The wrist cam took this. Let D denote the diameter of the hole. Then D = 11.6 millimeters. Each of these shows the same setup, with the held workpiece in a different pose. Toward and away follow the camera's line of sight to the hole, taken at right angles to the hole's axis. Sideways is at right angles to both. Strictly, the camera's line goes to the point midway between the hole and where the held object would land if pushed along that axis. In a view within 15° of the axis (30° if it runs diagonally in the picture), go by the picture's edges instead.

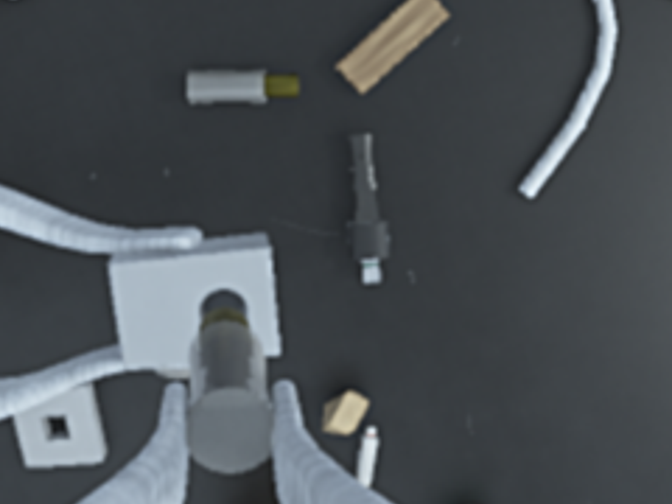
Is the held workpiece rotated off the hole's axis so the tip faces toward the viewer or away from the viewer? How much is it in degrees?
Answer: Toward, 0.6°

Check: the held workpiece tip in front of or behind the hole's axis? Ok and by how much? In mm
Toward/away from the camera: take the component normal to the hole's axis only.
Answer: In front, 3.3 mm
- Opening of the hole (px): (223, 312)
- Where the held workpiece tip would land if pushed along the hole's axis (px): (223, 298)
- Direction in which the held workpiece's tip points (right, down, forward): [0.01, -0.21, 0.98]

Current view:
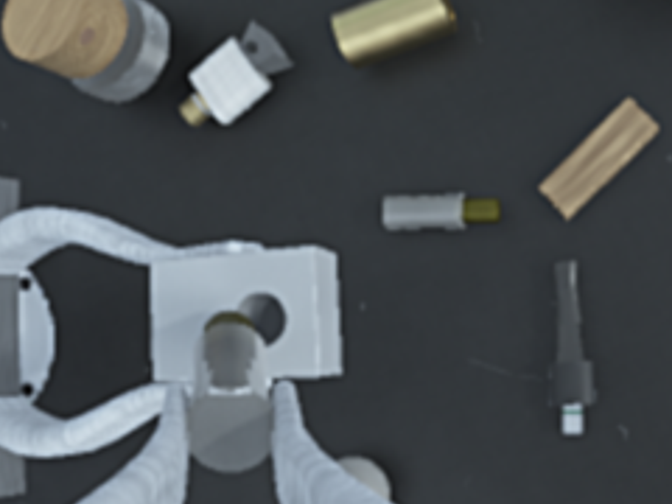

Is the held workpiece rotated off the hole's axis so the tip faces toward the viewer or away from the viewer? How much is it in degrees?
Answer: Away, 24.2°

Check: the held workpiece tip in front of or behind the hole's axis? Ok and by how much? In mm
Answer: Behind, 5.1 mm
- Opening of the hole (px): (260, 319)
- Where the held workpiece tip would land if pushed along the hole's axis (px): (236, 334)
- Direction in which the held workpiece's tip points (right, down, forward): [0.03, -0.19, 0.98]

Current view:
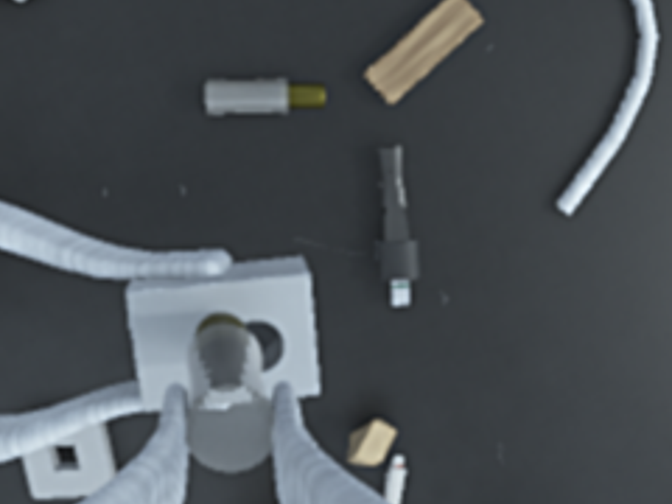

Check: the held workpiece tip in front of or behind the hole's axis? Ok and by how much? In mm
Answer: In front, 2.9 mm
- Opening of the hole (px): (256, 347)
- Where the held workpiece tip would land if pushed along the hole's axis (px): (221, 335)
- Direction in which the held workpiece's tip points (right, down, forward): [0.00, -0.18, 0.98]

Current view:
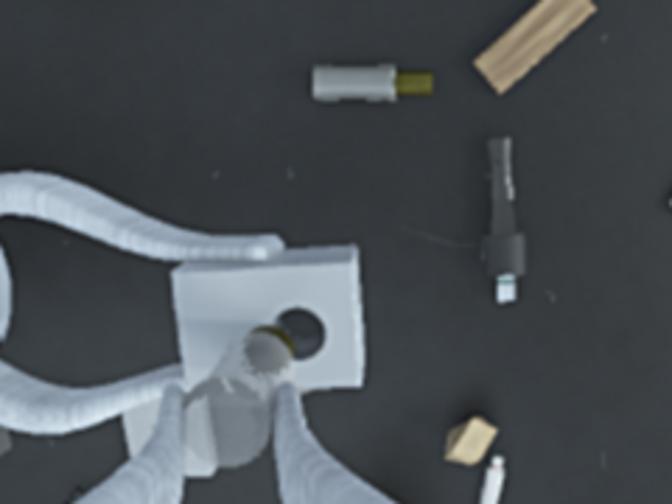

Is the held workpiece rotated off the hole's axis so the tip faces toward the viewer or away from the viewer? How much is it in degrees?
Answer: Away, 5.1°

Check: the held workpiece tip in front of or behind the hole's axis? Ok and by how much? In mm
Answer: Behind, 4.9 mm
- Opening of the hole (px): (298, 334)
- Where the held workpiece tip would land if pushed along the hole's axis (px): (269, 347)
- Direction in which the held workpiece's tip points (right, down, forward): [0.22, -0.10, 0.97]

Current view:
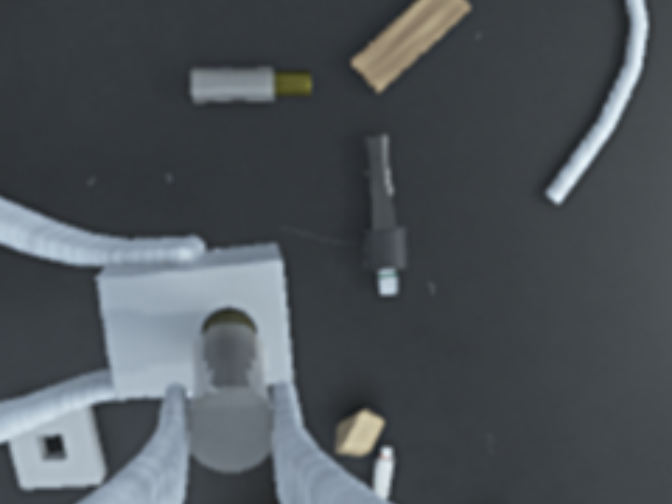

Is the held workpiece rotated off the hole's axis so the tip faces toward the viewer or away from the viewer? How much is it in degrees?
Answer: 0.0°

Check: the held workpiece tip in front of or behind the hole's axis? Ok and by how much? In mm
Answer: 0.0 mm
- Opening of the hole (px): (229, 334)
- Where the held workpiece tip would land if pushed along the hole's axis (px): (229, 334)
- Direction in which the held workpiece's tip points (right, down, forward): [0.03, -0.19, 0.98]

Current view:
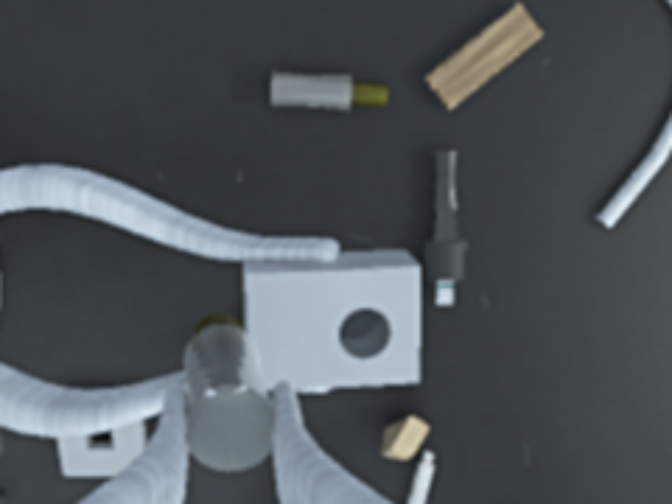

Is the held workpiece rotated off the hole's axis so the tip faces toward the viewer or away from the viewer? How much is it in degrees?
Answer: Away, 0.2°

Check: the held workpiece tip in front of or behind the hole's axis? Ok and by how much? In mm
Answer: In front, 9.8 mm
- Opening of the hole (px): (365, 333)
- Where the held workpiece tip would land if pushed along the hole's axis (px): (218, 327)
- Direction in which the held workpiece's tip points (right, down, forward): [-0.01, -0.17, 0.98]

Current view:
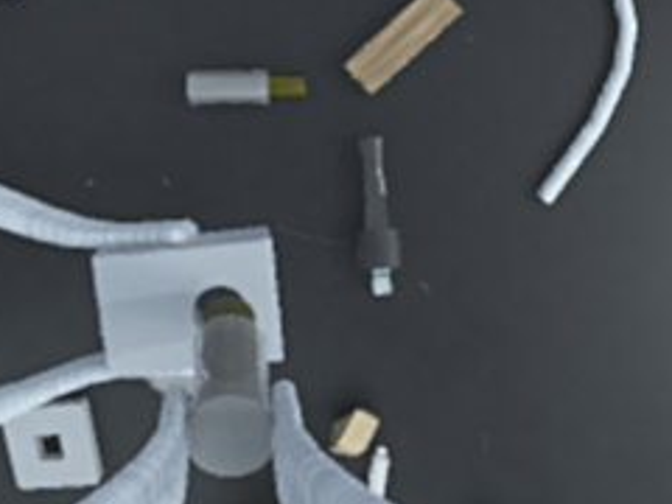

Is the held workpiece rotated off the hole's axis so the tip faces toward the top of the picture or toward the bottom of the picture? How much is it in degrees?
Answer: Up, 6.6°

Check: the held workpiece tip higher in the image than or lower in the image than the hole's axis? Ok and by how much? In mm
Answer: 0.0 mm
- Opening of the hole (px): (219, 312)
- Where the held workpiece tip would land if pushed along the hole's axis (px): (229, 312)
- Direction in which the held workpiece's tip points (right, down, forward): [0.03, -0.28, 0.96]

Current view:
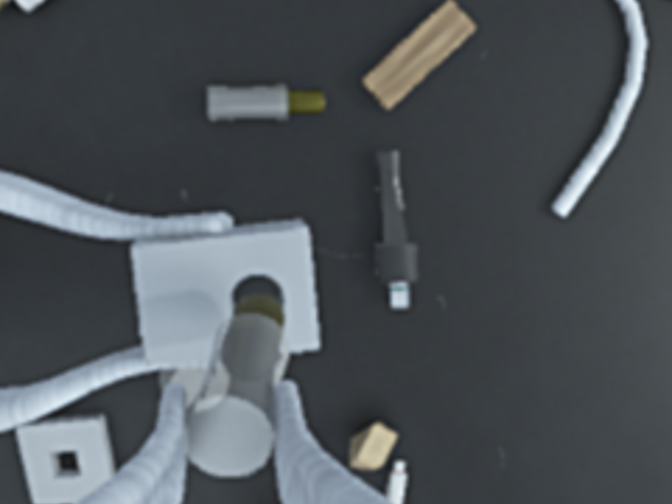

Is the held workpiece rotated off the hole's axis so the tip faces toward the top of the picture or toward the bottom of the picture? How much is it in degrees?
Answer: Up, 10.2°

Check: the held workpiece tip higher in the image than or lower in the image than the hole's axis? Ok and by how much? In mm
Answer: Lower, 1.7 mm
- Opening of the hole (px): (257, 300)
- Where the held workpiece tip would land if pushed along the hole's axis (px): (257, 309)
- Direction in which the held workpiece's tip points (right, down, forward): [0.17, -0.29, 0.94]
